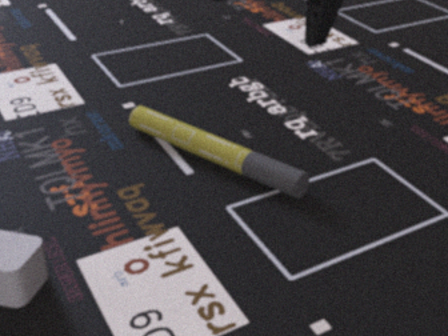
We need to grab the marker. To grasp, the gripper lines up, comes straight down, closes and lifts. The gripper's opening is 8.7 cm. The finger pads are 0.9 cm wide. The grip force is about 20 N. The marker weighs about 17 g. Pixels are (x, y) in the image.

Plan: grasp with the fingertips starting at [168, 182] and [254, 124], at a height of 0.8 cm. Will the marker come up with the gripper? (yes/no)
yes
